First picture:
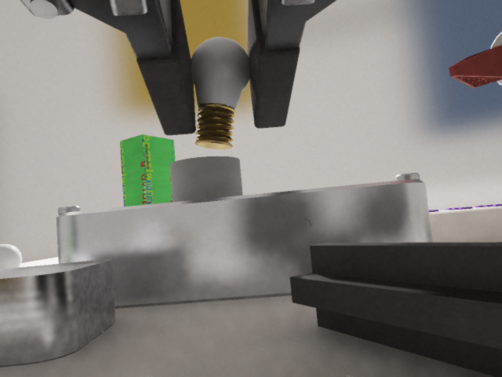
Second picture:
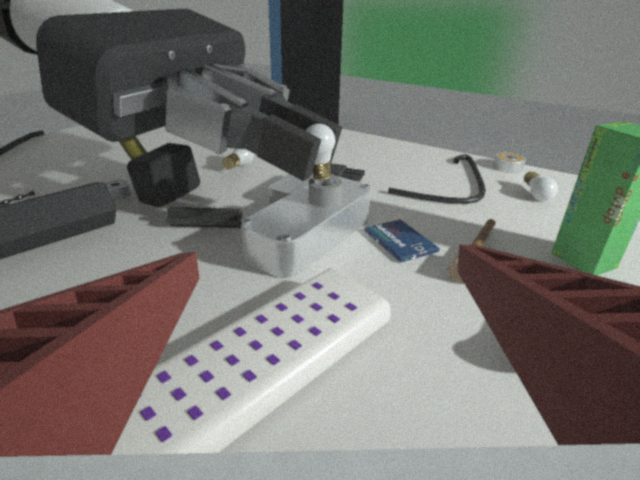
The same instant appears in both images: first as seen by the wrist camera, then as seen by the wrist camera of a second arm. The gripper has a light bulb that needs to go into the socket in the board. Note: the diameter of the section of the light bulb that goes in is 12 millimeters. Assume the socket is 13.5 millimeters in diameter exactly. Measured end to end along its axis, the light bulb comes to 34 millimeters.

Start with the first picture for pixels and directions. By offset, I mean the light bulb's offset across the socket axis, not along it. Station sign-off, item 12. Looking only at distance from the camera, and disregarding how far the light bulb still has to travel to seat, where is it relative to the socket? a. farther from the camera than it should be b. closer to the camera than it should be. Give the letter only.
b

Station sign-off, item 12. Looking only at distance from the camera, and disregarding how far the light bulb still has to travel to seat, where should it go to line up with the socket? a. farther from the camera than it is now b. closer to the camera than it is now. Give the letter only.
a

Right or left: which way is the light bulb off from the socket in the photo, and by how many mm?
Right, 3 mm

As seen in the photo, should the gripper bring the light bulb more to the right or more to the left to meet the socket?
It should bring it more to the left.

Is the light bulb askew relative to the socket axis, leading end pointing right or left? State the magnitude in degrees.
left, 10°

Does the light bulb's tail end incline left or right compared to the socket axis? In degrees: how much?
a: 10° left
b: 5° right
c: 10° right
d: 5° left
c

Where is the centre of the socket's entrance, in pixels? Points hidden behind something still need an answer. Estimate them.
(205, 162)

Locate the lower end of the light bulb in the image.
(213, 146)

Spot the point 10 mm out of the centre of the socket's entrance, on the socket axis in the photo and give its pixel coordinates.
(202, 131)

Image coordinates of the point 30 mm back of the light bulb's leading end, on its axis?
(221, 52)

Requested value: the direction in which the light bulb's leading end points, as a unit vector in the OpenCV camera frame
[-0.08, 0.99, -0.08]

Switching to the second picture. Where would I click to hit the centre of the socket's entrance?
(325, 181)

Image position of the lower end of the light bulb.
(321, 176)

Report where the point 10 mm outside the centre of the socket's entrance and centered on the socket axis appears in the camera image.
(325, 167)

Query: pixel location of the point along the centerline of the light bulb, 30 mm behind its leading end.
(318, 131)

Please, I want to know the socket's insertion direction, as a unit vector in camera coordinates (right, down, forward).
[-0.02, 0.86, 0.52]

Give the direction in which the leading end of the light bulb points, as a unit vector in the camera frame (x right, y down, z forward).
[0.08, 0.77, 0.63]

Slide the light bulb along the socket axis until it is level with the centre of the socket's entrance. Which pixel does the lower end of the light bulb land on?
(321, 183)

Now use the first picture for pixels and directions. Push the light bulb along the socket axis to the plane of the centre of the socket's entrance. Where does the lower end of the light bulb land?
(214, 161)
